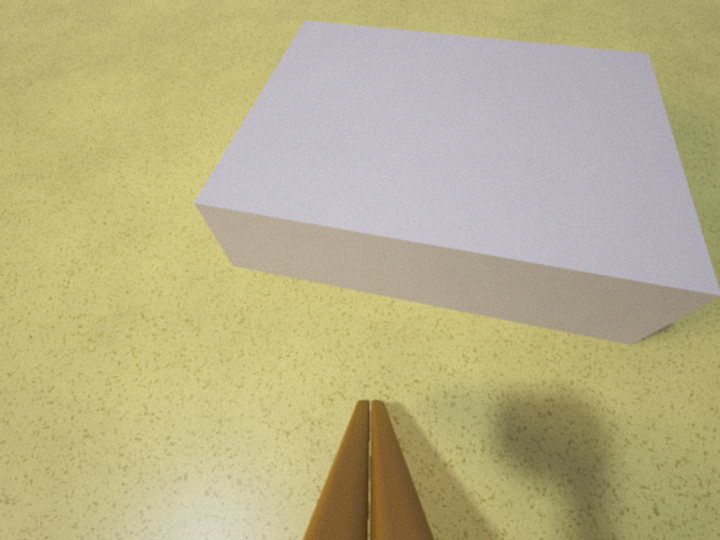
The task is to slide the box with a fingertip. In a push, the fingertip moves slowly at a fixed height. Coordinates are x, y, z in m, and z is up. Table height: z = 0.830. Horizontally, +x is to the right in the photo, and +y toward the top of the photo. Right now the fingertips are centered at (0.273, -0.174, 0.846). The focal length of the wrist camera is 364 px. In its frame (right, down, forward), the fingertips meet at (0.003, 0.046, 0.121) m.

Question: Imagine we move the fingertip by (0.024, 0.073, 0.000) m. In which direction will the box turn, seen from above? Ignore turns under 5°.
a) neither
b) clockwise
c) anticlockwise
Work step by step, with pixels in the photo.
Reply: The push goes from (370, 407) to (424, 229).
In the photo, it goes mostly up.
The center of mass is at (443, 158). Projected to the push's height, it's at (441, 168).
The push's line passes through the center of mass.
Pushing up, through the center of mass, slides it with almost no turn.
Answer: a

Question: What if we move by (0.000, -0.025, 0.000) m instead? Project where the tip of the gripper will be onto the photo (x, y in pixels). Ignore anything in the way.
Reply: (371, 495)
